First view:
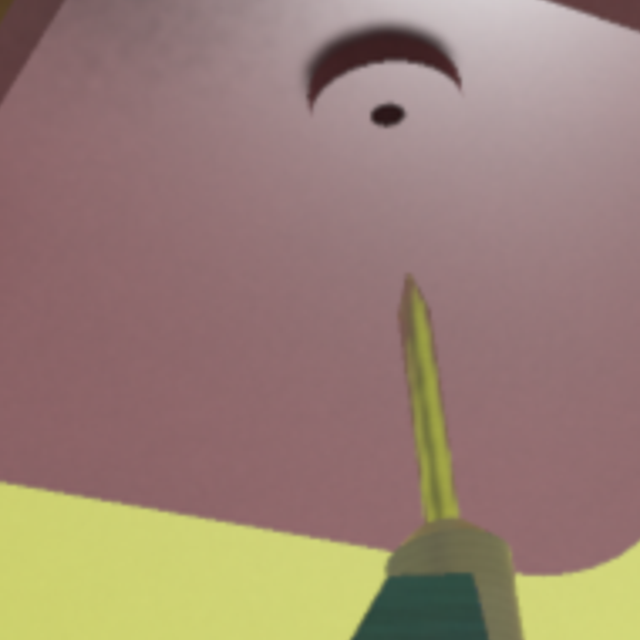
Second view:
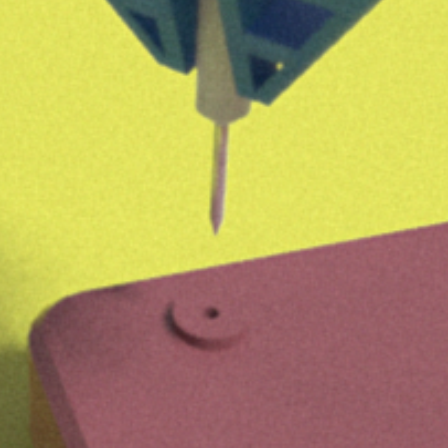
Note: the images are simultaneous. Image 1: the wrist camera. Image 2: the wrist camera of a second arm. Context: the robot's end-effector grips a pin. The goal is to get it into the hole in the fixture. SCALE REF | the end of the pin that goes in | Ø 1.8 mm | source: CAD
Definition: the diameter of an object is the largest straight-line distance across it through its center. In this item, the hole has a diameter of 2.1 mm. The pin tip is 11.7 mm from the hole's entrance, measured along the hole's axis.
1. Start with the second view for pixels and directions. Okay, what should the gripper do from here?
It's lined up and straight, so push it straight in.
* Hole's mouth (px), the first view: (387, 115)
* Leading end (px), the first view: (408, 273)
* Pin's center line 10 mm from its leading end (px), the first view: (429, 426)
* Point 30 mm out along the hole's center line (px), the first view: (449, 567)
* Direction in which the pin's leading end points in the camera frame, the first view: [-0.15, -0.74, 0.65]
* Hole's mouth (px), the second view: (210, 313)
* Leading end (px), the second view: (215, 235)
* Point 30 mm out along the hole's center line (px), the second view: (223, 103)
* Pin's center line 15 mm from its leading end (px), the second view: (221, 128)
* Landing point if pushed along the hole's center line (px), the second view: (210, 313)
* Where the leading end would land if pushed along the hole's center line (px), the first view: (387, 115)
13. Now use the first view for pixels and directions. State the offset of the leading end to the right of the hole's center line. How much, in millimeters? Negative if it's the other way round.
0.0
